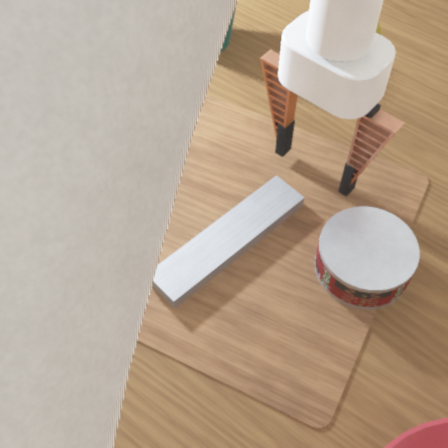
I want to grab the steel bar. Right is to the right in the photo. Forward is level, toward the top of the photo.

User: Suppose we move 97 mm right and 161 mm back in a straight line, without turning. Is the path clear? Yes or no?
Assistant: No
